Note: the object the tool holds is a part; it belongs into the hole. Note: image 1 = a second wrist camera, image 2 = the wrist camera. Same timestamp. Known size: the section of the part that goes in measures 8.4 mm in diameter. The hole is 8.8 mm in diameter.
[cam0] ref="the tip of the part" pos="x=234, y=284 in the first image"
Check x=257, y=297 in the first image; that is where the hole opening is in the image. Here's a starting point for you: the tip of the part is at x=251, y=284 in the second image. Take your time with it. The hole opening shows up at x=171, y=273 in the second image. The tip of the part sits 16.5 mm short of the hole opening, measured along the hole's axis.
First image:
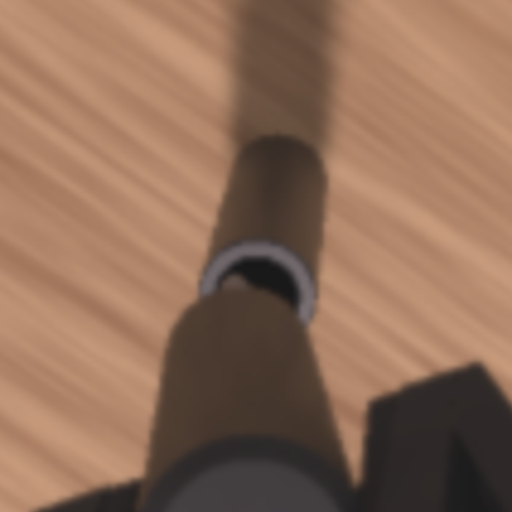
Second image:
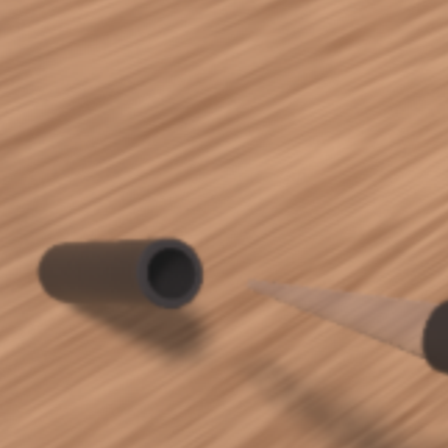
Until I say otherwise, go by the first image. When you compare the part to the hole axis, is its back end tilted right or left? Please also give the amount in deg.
Right, 2°
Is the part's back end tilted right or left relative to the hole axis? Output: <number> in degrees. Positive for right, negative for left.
2
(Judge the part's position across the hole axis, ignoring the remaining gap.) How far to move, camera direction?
6.0 mm away from the camera.
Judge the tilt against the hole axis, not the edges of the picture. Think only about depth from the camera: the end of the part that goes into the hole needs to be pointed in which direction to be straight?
Toward the camera
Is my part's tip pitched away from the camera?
Yes.
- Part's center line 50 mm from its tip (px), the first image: x=240, y=368
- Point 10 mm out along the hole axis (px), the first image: x=251, y=327
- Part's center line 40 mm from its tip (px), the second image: x=417, y=327
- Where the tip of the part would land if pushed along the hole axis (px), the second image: x=205, y=283
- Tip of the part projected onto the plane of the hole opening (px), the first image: x=245, y=236
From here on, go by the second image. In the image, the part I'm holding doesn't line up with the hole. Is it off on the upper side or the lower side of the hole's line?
lower
